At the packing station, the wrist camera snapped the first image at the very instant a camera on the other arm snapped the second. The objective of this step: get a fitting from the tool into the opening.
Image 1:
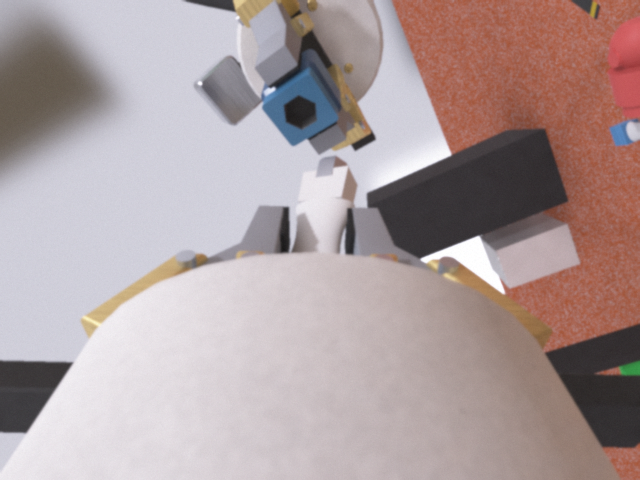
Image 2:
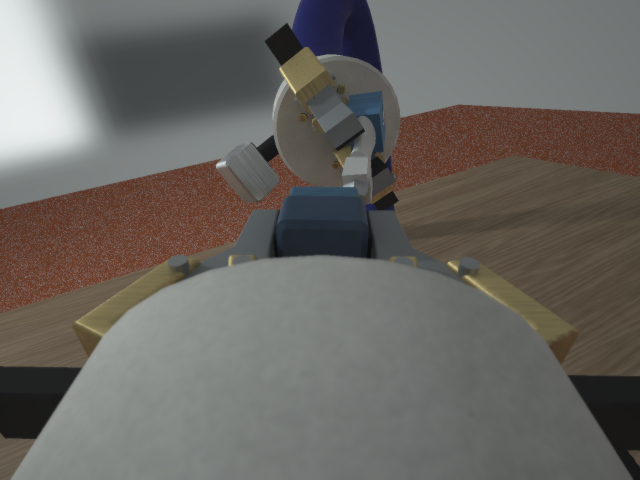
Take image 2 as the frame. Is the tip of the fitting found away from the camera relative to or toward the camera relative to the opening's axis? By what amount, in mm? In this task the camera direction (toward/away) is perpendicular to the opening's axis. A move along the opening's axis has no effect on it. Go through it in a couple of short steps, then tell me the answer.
Image 2: leading end at (355, 201), opening at (323, 218)
Image 1: leading end at (333, 164), opening at (300, 113)
Let g be the gap along the axis, d the offset away from image 2's camera, and s the offset to the right in image 2
s ≈ 11.3 mm
In image 2 it looks 7.5 mm out along the axis: 0.51 g - 0.86 d + 0.08 s = 7.5
In image 1 it looks 13.1 mm across the axis (right is positive): 0.8 d + 0.6 s = 13.1
Solving: g = 26.3 mm, d = 7.9 mm
Answer: Away, 7.9 mm
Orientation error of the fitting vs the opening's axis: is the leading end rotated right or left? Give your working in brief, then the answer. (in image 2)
Leading end at (355, 201)
50 mm back along its center line: (366, 127)
If it were straight, that would be at (350, 154)
The difference has a component of 15.2 px right
At about 2.06 px/mm, that's 15.2 / 2.06 = 7.4 mm
Its tail end leans asin(7.4 / 50) = 9° that way, so its leading end points left
Answer: Left
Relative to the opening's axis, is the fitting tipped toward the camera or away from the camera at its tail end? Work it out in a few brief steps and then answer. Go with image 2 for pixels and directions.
Leading end at (355, 201)
50 mm back along its center line: (366, 127)
If it were straight, that would be at (350, 154)
The difference has a component of 28.4 px toward the camera
At about 2.0 px/mm, that's 28.4 / 2.0 = 14.2 mm
Its tail end leans asin(14.2 / 50) = 16° that way, so its leading end points away from the camera
Answer: Toward
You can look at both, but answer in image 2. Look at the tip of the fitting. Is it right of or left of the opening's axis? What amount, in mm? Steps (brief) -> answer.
Leading end at (355, 201), opening at (323, 218)
Gap along the axis ≈ 26.3 mm
Pushed straight in, it lands at (359, 238)
Its miss has a component of 34.6 px right
Scale that way ≈ 3.07 px/mm
Offset = 34.6 / 3.07 = 11.3 mm
Answer: Right, 11.3 mm
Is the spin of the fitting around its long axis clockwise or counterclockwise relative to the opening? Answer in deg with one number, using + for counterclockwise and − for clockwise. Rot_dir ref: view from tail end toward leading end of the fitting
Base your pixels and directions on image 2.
-11
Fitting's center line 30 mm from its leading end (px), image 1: (317, 239)
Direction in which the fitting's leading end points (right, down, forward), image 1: [0.19, -0.86, 0.48]
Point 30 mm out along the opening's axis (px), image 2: (325, 179)
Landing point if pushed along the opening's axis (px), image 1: (332, 127)
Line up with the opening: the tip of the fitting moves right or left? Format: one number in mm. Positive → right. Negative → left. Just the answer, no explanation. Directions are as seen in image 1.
-12.6
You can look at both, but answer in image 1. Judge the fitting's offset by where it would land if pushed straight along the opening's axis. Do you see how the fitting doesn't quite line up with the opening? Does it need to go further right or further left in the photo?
It needs to go further left.
